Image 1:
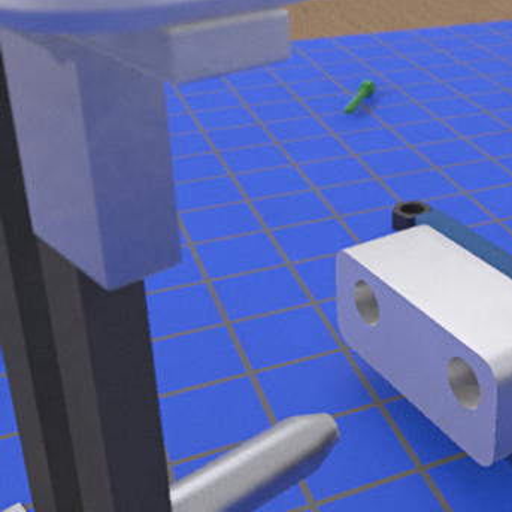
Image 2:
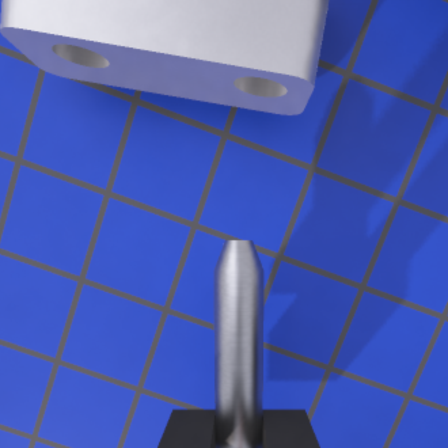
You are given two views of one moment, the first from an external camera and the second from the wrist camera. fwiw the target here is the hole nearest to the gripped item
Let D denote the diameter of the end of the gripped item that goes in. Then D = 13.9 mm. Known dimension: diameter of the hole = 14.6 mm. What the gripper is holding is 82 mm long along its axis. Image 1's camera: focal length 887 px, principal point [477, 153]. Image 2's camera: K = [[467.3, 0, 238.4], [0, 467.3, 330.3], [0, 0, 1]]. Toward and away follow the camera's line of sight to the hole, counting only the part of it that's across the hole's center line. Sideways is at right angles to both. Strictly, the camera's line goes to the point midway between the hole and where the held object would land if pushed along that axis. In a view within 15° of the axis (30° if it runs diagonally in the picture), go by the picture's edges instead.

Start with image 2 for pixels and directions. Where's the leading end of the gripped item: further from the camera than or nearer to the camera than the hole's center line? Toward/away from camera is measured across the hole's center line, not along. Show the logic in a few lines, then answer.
Image 2: leading end at [238, 240], hole at [260, 87]
Image 1: leading end at [329, 427], hole at [463, 382]
Let g be the gap along the axis, d the offset away from image 2's camera, and s the offset to the right in image 2
s ≈ 0.7 mm
In image 2 it looks 37.2 mm out along the axis: 0.95 g + 0.3 d = 37.2
In image 1 it looks -3.6 mm across the axis (down is positive): 0.71 d + 0.7 s = -3.6
Solving: g = 41.0 mm, d = -5.8 mm
Final answer: Nearer
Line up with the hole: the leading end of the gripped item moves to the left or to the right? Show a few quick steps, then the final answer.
Leading end at [238, 240], hole at [260, 87]
Gap along the axis ≈ 40.7 mm
Pushed straight in, it lands at [263, 80]
Its miss has a component of 2.5 px to the right
Scale that way ≈ 3.81 px/mm
Offset = 2.5 / 3.81 = 0.7 mm
Final answer: Left
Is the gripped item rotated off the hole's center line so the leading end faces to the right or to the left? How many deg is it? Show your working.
Leading end at [238, 240]
50 mm back along its center line: [238, 415]
If it were straight, that would be at [211, 413]
The difference has a component of 27.1 px to the right
At about 3.44 px/mm, that's 27.1 / 3.44 = 7.9 mm
Its tail end leans asin(7.9 / 50) = 9° that way, so its leading end points to the left
Final answer: 9° left
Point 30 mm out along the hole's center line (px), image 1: [367, 427]
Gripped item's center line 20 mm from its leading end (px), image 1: [257, 470]
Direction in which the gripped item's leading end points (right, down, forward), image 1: [0.67, -0.26, 0.69]
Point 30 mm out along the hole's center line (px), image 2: [242, 201]
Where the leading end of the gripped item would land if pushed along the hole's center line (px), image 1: [465, 366]
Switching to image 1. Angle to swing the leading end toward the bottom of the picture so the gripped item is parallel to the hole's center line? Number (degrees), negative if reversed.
6
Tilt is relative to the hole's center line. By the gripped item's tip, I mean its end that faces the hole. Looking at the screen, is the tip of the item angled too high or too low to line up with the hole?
Too high
